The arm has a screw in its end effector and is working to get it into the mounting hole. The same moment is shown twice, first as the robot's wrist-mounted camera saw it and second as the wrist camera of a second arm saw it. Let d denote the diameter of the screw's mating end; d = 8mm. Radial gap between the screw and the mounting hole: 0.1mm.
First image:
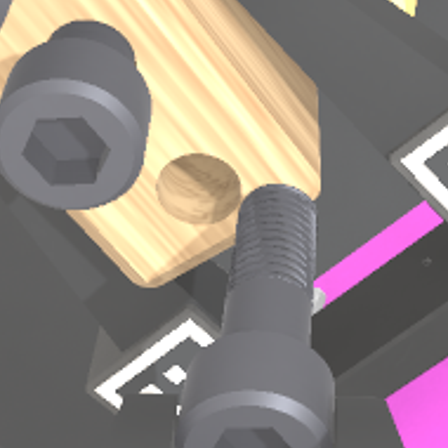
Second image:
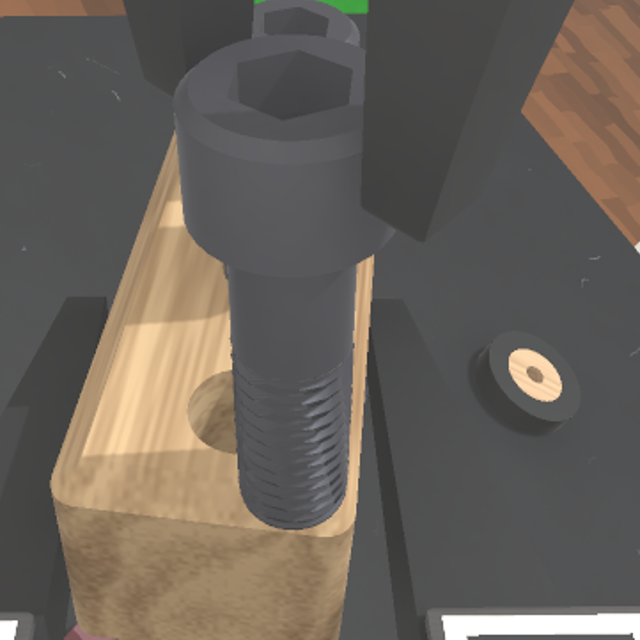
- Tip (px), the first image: x=278, y=215
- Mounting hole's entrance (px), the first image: x=199, y=189
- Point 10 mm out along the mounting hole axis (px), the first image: x=193, y=249
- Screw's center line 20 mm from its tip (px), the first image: x=264, y=344
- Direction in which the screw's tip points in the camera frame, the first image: [0.00, -0.59, 0.81]
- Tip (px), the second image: x=293, y=485
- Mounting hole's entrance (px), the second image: x=240, y=409
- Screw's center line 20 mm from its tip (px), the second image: x=292, y=279
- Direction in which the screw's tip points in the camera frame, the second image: [0.00, 0.80, 0.60]
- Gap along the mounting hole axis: 0.3 mm
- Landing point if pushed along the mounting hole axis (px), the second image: x=293, y=488
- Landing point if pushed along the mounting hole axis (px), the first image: x=278, y=213
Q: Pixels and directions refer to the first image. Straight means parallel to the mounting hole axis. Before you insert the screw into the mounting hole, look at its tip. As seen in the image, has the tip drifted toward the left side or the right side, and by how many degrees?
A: The right side, 3 degrees
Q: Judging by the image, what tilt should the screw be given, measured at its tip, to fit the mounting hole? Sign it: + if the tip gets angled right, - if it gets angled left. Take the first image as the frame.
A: -3°
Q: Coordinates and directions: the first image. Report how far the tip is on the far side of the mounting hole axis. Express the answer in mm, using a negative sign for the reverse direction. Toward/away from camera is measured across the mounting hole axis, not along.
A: 2.2
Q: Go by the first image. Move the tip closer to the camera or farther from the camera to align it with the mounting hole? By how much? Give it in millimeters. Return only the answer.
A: 2.2 mm closer
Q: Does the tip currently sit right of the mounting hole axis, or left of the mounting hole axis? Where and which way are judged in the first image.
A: Right
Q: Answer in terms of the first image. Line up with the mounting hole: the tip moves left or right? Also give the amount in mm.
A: 7.8 mm left
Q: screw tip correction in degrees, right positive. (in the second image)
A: -2
